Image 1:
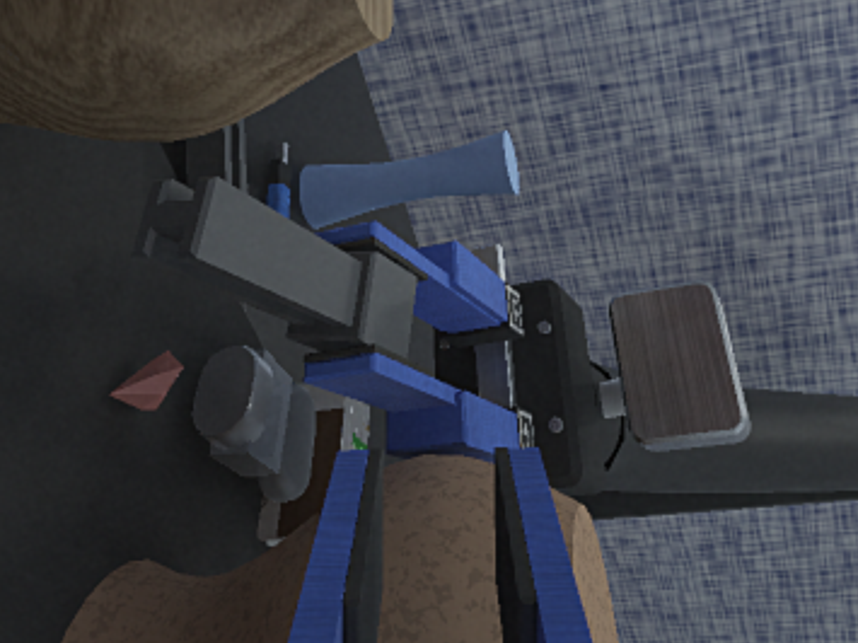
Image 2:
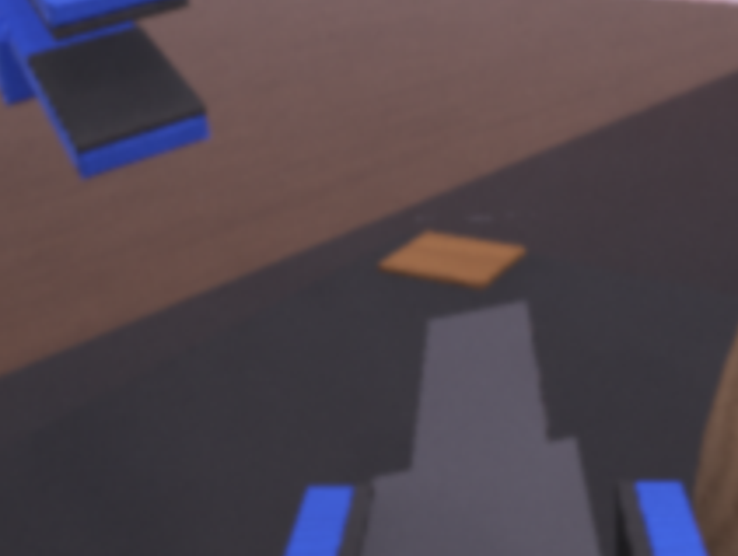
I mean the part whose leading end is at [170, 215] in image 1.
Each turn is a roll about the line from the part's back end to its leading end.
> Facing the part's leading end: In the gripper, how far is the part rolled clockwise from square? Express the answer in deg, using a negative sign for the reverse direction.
10.2

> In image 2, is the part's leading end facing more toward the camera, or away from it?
Away

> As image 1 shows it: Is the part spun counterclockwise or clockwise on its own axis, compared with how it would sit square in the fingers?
Clockwise

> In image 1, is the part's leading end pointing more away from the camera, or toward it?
Toward
